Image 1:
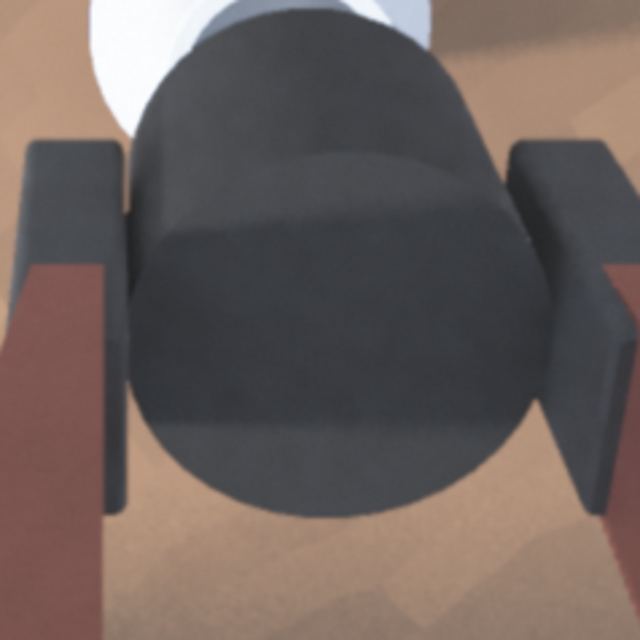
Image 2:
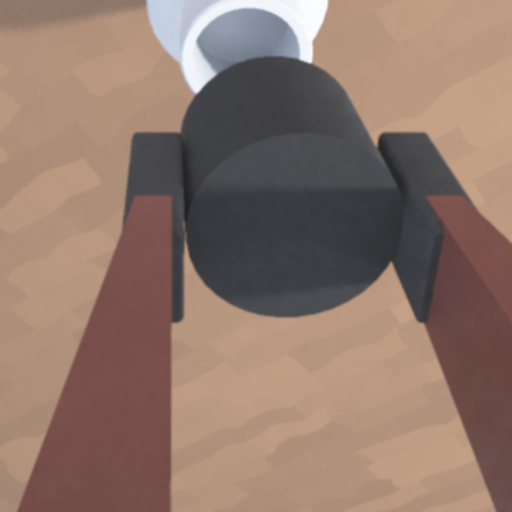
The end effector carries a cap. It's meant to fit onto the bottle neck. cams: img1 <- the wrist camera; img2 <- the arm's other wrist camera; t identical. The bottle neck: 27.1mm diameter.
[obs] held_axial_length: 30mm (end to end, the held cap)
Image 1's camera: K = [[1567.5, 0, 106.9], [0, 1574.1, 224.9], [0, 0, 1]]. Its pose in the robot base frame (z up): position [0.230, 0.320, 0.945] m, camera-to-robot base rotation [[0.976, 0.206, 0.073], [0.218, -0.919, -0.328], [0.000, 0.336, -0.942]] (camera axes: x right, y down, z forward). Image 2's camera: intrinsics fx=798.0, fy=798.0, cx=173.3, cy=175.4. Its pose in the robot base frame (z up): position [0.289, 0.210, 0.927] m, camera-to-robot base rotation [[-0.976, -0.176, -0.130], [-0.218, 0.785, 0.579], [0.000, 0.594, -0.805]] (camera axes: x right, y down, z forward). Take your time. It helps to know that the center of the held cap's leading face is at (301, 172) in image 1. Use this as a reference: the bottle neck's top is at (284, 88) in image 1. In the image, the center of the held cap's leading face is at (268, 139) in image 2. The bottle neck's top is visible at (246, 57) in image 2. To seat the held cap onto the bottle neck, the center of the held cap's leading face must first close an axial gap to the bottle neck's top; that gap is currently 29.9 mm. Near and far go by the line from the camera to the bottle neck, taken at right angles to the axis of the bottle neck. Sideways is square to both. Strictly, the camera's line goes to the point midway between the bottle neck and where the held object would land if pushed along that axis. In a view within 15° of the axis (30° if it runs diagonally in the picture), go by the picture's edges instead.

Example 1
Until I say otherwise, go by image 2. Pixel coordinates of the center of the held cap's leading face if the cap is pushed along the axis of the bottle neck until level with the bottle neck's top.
(254, 58)
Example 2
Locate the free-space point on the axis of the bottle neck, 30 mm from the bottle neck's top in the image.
(258, 139)
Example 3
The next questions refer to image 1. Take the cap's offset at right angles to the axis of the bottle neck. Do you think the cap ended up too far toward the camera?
Yes
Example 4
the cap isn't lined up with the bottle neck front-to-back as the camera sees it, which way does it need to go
back, away from the camera
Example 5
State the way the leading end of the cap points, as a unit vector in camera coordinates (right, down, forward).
[0.02, -0.46, 0.89]
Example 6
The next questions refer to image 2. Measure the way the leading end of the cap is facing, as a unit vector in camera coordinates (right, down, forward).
[-0.02, -0.48, 0.88]
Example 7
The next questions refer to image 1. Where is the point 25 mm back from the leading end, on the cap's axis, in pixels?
(330, 314)
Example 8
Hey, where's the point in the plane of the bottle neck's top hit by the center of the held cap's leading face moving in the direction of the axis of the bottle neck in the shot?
(269, 87)
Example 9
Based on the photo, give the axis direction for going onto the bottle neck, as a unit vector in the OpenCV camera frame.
[0.00, -0.34, 0.94]
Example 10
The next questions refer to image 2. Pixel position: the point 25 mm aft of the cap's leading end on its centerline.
(289, 214)
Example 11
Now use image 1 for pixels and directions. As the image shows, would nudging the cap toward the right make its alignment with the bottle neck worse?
No
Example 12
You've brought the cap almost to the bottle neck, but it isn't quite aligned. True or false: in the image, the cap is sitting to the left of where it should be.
True
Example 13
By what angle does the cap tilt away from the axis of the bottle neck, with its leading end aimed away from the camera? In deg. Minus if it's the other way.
-7
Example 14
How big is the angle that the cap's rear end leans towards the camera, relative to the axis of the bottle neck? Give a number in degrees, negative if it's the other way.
-7
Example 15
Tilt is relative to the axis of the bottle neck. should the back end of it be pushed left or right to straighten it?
right
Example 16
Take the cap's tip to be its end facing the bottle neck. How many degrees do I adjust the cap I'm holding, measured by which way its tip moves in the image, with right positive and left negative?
-4°
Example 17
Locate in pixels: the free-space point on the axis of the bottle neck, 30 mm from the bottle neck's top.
(320, 173)
